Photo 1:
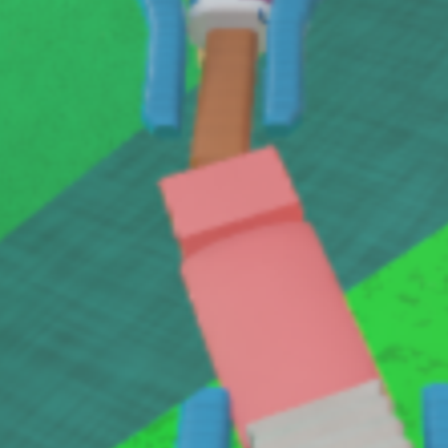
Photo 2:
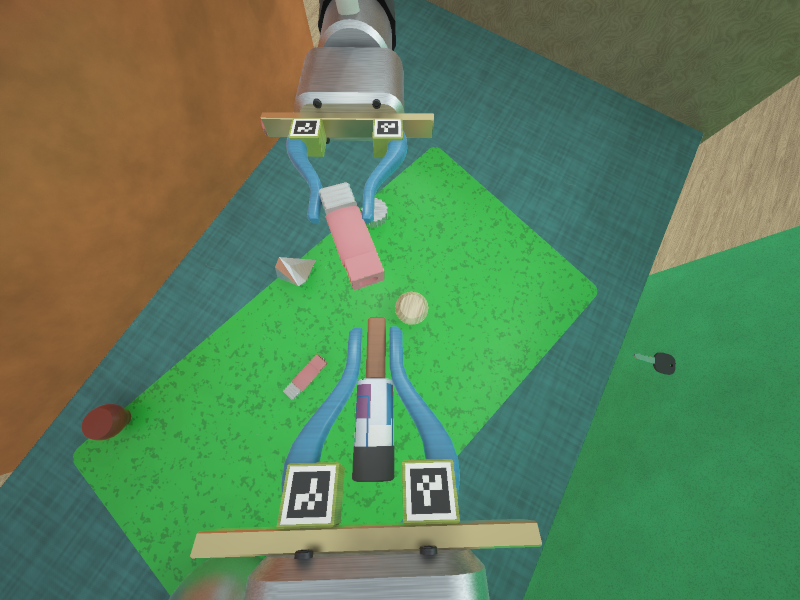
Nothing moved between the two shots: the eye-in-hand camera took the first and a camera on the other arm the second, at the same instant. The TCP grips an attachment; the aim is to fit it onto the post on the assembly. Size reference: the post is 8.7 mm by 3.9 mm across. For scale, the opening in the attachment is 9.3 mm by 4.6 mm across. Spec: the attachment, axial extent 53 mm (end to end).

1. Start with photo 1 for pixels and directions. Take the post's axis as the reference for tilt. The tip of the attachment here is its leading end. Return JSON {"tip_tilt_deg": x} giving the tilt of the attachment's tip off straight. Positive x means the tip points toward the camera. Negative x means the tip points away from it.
{"tip_tilt_deg": -9.9}
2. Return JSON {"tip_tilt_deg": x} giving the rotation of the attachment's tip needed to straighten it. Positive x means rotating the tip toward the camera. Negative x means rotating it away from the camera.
{"tip_tilt_deg": 9.9}
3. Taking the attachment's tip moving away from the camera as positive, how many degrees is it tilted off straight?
9.9°
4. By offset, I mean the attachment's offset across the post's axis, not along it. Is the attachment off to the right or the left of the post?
It's off to the right.
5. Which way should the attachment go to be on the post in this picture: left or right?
left
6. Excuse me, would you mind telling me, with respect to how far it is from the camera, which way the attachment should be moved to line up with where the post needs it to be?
Farther from the camera
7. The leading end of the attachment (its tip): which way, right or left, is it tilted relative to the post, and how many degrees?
Left, 18.9°
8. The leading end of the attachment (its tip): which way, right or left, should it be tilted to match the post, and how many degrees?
Right, 18.9°
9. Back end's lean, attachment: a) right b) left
a
